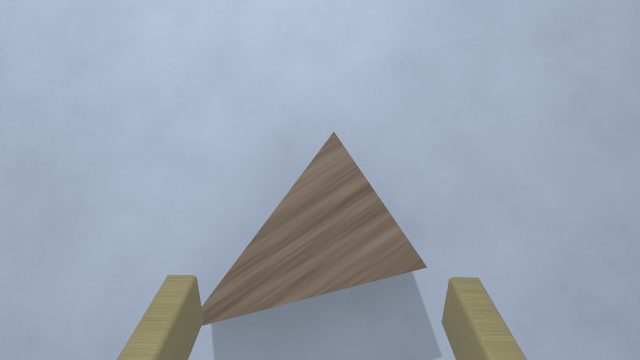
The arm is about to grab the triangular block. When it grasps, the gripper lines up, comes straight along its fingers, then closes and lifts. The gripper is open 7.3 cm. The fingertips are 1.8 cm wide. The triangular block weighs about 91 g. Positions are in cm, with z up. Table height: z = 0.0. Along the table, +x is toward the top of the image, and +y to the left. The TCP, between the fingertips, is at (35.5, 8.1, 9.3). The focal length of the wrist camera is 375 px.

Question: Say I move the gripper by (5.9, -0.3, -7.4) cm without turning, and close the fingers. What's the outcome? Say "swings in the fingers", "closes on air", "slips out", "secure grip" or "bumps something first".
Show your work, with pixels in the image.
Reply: Open fingertips: (258, 150) and (399, 150)
Their height above the table: 1.9 cm
Way in: clear.
The fingers overlap it by 2.9 cm from their tips.
They meet a corner or a slope.
That's too steep for friction to hold.
Answer: slips out

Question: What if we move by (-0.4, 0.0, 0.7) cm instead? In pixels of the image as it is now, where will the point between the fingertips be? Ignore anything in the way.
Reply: (322, 316)

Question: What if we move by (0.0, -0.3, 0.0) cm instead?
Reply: (332, 296)

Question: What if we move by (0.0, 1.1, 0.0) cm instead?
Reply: (287, 296)

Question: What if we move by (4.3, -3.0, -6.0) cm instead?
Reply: (385, 179)
